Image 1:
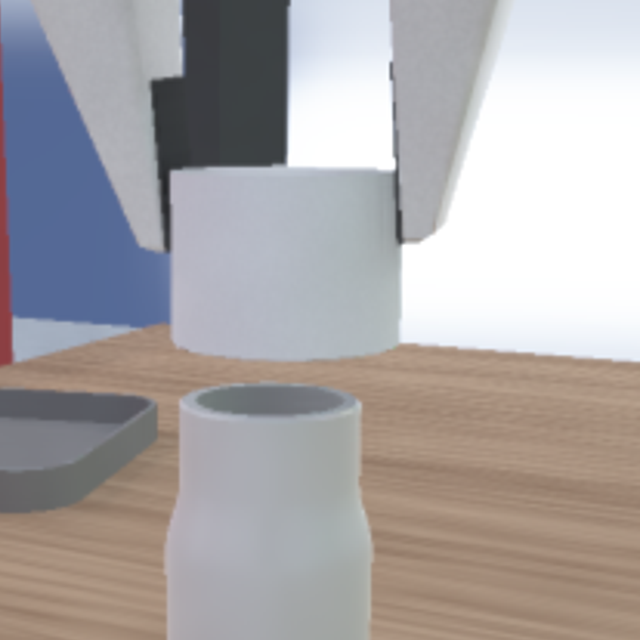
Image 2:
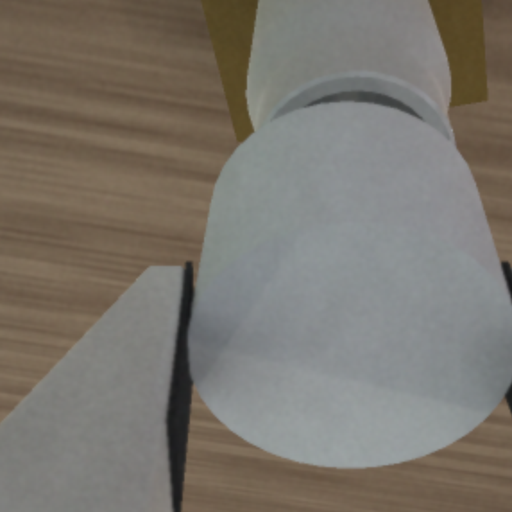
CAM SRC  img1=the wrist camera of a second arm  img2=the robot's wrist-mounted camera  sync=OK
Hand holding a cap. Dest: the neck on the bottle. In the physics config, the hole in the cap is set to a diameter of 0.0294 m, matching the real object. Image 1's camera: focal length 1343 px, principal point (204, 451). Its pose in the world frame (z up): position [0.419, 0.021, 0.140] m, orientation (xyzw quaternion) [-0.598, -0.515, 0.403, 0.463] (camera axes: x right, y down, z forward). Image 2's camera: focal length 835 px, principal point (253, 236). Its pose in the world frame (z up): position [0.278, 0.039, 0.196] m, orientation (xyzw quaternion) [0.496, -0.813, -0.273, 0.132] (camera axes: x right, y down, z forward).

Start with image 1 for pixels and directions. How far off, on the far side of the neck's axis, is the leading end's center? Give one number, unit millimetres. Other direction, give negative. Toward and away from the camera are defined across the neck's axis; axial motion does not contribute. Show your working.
Image 1: leading end at (285, 341), neck at (269, 399)
Image 2: leading end at (342, 222), neck at (353, 167)
Let g be the gap along the axis, d the offset away from image 1's camera, and s the offset to the right in image 1
s ≈ 2.4 mm
In image 1 it looks 8.8 mm out along the axis: 0.98 g + 0.21 d = 8.8
In image 2 it looks 6.8 mm out along the axis: 0.51 g + 0.85 d + 0.13 s = 6.8
Solving: g = 8.4 mm, d = 2.6 mm
=> 2.6
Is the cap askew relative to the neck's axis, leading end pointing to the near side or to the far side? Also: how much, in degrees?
0°
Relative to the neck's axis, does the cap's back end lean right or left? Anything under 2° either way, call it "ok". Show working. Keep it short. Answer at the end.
Leading end at (285, 341)
20 mm back along its center line: (287, 207)
If it were straight, that would be at (287, 207)
The difference has a component of 0.0 px right
At about 6.78 px/mm, that's 0.0 / 6.78 = 0.0 mm
Its back end leans asin(0.0 / 20) = 0° that way
=> ok
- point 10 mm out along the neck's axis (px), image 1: (270, 334)
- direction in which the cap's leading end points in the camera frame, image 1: [0.00, 0.97, 0.25]
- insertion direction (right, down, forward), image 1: [0.00, 0.97, 0.25]
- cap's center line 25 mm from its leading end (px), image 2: (350, 357)
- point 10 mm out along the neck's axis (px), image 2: (356, 208)
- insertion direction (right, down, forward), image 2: [0.06, -0.58, 0.82]
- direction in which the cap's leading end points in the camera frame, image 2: [0.06, -0.58, 0.82]
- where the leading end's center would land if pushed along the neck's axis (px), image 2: (340, 187)
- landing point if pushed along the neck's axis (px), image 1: (285, 396)
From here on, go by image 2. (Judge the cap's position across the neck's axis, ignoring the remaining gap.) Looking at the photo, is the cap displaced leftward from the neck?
Yes
